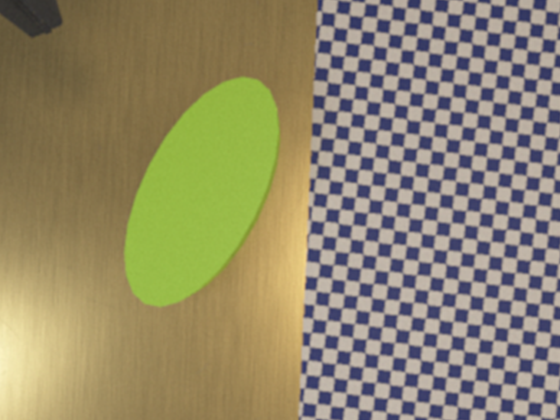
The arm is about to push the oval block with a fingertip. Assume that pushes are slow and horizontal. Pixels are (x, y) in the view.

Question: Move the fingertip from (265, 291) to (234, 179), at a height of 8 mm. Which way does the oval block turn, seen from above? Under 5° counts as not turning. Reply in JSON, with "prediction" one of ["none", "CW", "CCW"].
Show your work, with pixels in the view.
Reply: In the view, it goes mostly up.
The center of mass is at (205, 193).
The push's line passes right of the center of mass.
Pushing up, right of the center of mass, turns it counterclockwise.
Answer: {"prediction": "CCW"}
